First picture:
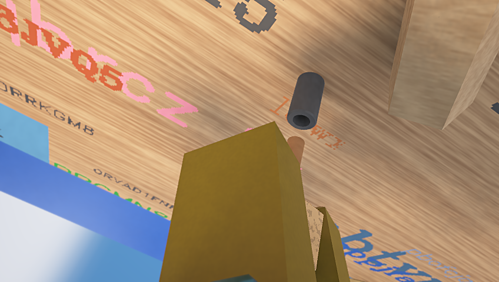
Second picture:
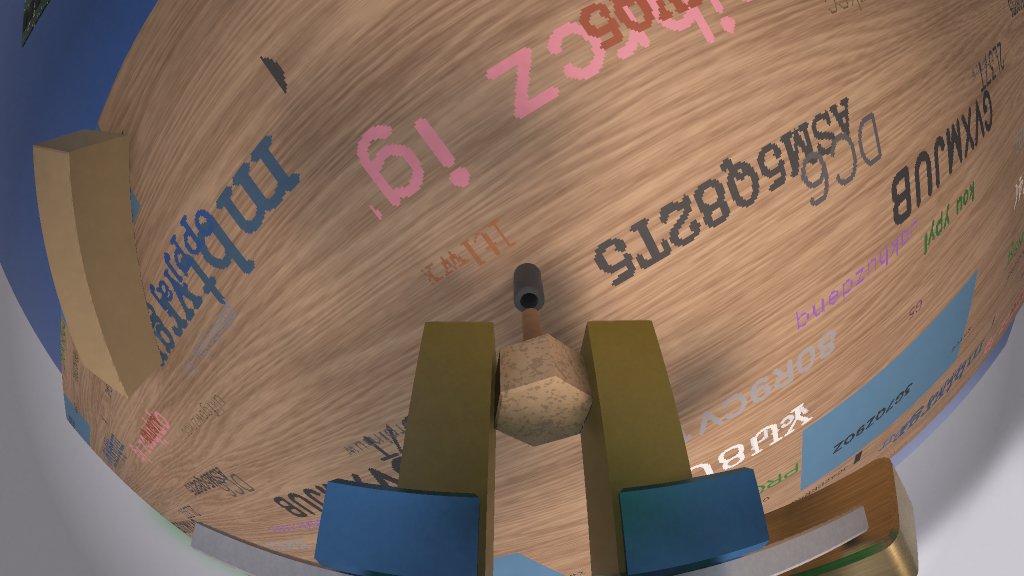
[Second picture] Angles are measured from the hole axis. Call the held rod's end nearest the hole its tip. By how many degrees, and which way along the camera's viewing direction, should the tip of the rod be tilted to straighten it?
2° away from the camera
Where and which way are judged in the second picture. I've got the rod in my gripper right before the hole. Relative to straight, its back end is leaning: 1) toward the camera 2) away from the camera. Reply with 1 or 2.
2
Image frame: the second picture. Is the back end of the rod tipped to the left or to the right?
right
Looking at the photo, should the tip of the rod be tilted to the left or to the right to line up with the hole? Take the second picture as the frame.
To the right.
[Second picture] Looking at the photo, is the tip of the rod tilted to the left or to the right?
To the left.
